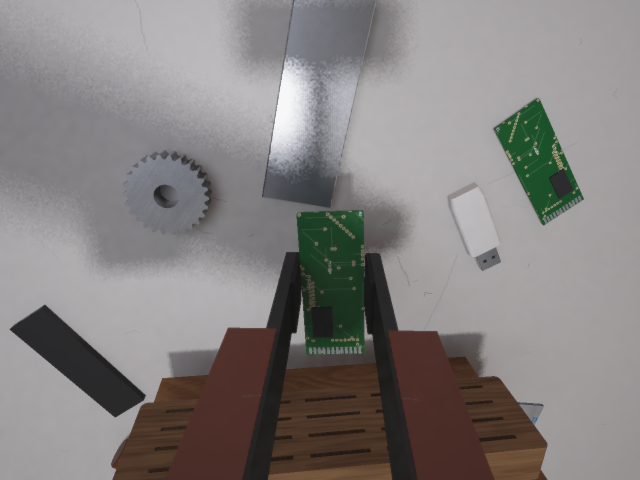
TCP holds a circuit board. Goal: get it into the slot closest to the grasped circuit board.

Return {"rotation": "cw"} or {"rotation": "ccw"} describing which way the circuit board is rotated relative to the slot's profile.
{"rotation": "cw"}
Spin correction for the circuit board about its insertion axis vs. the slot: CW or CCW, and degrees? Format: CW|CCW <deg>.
CCW 8
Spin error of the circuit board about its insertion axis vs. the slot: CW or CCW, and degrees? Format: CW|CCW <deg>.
CW 8
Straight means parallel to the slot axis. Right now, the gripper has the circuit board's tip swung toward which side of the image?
Right
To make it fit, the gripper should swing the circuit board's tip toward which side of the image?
Left
